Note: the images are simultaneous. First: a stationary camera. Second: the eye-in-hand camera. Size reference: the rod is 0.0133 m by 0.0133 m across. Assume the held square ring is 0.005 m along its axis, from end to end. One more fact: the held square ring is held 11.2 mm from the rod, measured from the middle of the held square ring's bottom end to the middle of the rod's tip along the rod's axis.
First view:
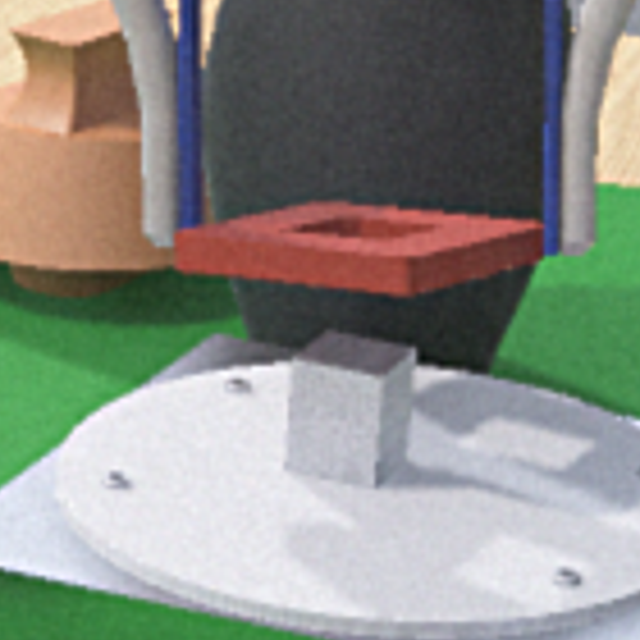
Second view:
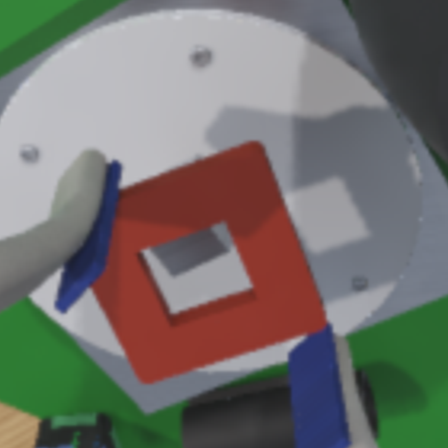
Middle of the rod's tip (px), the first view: (354, 353)
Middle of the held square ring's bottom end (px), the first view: (363, 264)
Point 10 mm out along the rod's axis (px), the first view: (360, 286)
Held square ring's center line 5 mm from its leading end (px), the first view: (363, 228)
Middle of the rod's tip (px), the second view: (182, 242)
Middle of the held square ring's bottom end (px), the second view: (197, 262)
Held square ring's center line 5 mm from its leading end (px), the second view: (197, 276)
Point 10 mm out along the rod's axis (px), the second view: (178, 276)
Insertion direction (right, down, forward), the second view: [0.08, -0.72, 0.69]
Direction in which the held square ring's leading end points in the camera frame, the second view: [0.03, -0.59, 0.81]
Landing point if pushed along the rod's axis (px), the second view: (201, 225)
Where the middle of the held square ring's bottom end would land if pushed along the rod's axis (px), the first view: (357, 339)
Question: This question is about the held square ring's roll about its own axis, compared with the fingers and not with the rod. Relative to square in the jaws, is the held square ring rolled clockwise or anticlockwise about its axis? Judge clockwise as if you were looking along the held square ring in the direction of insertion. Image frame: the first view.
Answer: Clockwise
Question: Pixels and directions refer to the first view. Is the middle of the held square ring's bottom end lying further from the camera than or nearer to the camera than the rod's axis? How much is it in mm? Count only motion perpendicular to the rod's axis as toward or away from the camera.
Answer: Further, 5.7 mm
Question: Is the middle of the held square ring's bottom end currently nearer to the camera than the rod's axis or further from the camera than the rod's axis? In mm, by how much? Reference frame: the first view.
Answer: Further, 5.7 mm
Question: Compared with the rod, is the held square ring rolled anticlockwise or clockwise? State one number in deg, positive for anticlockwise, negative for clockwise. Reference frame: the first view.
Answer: -11.1
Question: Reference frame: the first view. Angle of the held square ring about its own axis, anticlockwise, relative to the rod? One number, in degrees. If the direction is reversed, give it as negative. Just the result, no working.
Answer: -11.1
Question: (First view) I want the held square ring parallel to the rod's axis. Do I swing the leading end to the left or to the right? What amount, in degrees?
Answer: Left, 4.1 degrees
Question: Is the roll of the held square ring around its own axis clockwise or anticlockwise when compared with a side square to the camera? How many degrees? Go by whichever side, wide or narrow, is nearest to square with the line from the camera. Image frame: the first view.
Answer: Clockwise, 31.8 degrees
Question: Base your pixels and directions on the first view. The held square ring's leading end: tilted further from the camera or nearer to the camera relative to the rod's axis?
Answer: Nearer
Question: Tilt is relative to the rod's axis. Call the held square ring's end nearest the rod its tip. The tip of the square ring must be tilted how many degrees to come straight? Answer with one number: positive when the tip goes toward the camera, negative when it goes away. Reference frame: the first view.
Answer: -9.8°
